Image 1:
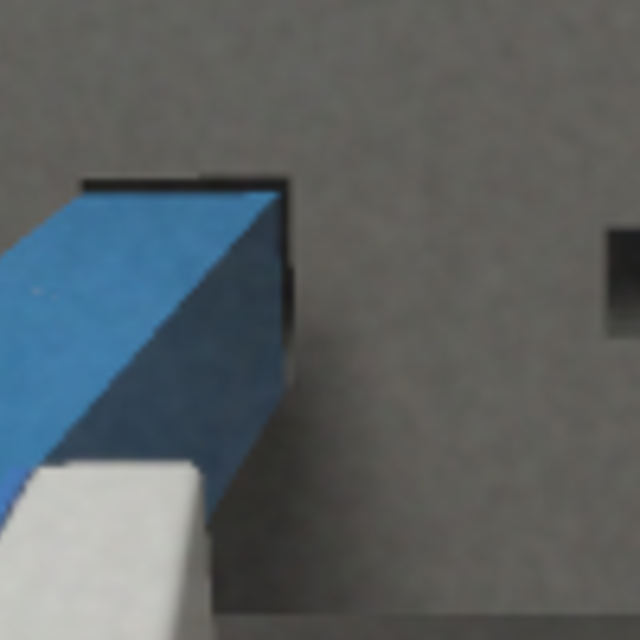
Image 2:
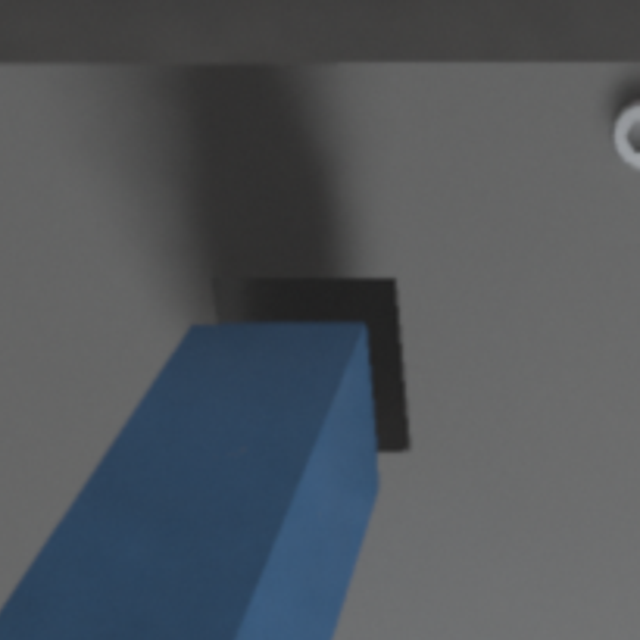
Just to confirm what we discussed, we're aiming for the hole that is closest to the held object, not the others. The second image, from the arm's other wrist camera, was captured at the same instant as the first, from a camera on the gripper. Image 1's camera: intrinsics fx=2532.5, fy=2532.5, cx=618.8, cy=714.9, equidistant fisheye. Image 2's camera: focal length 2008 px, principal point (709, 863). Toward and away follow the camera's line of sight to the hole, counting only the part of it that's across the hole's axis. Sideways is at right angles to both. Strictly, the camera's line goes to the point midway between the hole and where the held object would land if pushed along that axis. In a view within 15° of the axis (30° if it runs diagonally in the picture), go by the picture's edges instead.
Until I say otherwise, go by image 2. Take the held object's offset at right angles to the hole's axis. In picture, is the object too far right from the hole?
No

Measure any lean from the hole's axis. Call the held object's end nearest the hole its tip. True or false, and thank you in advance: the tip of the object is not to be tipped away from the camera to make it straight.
True

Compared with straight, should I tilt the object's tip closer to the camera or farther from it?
Closer to the camera.

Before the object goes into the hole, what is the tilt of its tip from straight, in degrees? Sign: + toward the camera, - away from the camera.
-2°

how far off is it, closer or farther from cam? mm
farther, 1.1 mm
